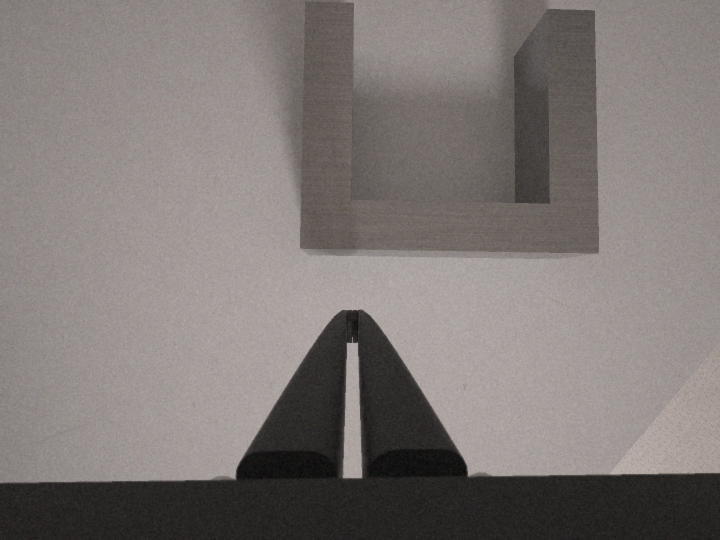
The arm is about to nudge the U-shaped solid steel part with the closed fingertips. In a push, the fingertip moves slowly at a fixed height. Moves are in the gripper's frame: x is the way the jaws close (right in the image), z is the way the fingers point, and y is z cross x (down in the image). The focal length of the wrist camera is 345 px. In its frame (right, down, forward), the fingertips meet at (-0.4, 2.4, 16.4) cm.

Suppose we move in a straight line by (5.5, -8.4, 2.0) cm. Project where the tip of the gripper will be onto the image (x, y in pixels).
(465, 142)

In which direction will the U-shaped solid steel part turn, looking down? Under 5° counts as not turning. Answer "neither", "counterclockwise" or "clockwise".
neither

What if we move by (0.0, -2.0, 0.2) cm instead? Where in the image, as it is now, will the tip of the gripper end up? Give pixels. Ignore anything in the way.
(352, 279)

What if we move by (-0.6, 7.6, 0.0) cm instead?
(340, 461)

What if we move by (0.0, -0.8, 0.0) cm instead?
(352, 304)
